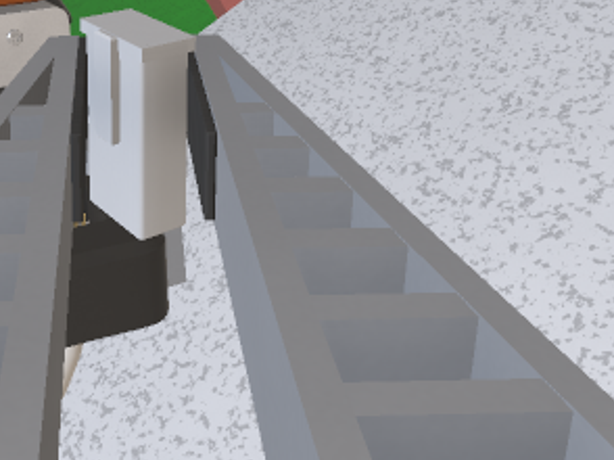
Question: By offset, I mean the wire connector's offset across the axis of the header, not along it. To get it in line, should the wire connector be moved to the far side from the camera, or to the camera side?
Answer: To the far side from the camera, 25.2 mm.
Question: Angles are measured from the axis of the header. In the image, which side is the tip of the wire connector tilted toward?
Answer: Left
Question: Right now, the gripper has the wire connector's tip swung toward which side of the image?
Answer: Left
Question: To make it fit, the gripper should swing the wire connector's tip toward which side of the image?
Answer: Right
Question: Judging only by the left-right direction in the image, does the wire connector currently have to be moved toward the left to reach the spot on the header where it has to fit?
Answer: Yes
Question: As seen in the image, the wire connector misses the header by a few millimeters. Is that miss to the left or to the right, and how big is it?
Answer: To the right, 10.6 mm
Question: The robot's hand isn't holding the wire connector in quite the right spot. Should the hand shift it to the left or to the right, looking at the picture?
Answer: It should shift it to the left.
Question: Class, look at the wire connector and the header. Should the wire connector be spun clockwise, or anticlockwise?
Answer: clockwise
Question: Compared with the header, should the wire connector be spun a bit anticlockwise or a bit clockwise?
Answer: clockwise
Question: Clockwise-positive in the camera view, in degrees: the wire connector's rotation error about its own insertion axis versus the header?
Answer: -15°
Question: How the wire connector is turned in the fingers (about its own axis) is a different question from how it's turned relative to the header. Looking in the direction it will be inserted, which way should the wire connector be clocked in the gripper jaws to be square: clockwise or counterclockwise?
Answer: Clockwise
